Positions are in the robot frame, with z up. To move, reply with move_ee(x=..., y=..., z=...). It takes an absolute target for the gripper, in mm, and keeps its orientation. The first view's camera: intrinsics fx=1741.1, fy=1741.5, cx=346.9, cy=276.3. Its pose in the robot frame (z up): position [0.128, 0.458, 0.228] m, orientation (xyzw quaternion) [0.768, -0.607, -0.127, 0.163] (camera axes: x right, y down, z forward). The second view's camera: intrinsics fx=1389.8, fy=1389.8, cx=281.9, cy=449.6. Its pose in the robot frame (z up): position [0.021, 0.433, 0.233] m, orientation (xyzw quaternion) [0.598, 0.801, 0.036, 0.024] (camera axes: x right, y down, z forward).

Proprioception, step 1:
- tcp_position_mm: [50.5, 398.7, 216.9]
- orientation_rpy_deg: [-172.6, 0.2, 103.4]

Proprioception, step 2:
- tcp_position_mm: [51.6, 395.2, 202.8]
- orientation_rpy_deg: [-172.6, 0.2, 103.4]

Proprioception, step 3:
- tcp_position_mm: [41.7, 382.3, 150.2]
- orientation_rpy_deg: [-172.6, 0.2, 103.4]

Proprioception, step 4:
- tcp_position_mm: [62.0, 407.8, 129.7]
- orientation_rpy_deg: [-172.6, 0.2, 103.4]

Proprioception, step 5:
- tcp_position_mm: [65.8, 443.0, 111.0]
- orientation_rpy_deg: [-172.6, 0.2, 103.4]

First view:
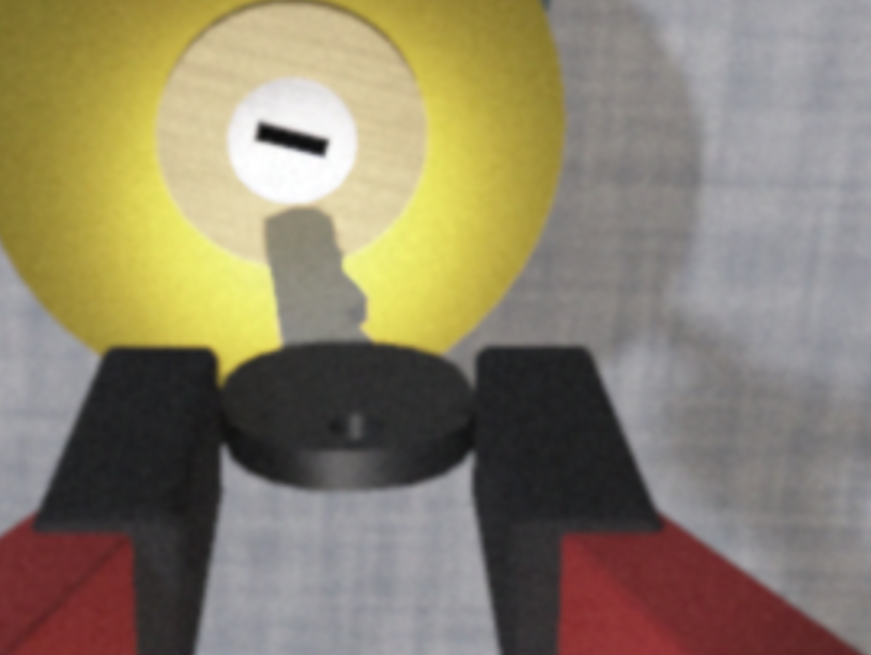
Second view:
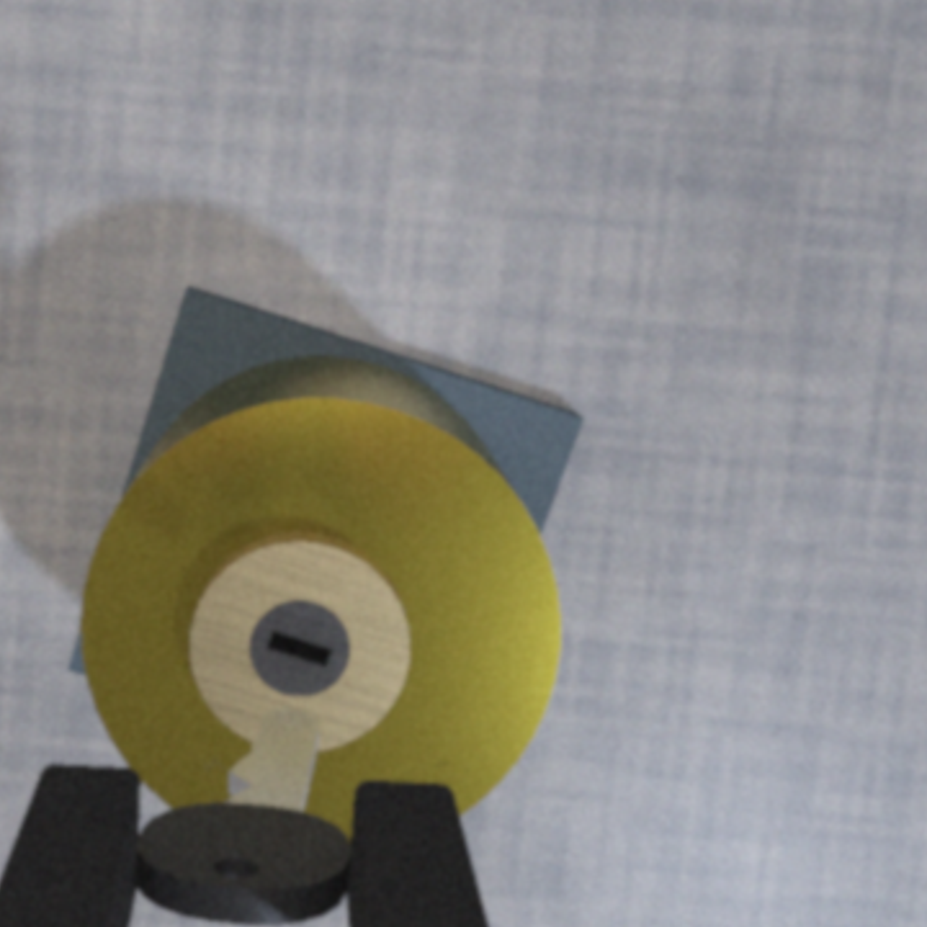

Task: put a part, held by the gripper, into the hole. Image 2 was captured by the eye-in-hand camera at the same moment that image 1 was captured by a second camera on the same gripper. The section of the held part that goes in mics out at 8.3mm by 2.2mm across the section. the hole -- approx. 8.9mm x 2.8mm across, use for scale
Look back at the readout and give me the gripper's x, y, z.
[65.8, 443.0, 111.0]
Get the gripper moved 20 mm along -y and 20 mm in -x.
move_ee(x=45.8, y=423.0, z=111.0)
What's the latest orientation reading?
[-172.6, 0.2, 103.4]
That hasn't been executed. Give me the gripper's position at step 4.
[62.0, 407.8, 129.7]
